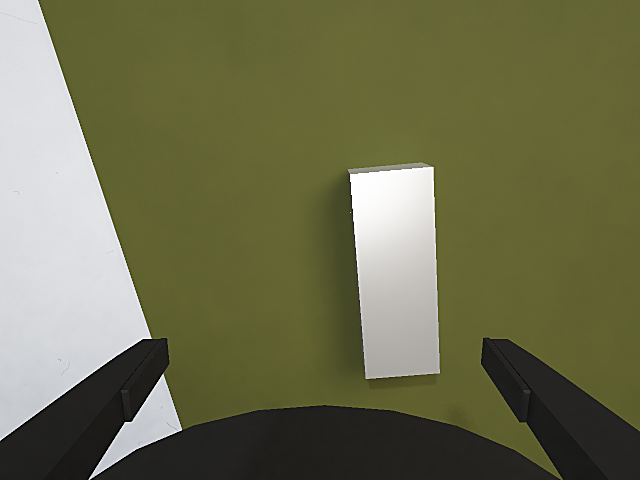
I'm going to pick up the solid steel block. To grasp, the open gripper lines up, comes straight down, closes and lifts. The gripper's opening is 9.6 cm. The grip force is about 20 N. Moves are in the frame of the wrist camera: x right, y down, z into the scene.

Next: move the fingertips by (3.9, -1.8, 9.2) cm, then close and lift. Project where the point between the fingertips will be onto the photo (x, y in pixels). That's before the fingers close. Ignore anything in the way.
(398, 271)

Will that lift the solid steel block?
Yes.

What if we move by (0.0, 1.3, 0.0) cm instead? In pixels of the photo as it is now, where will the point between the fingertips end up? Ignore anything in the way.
(324, 393)
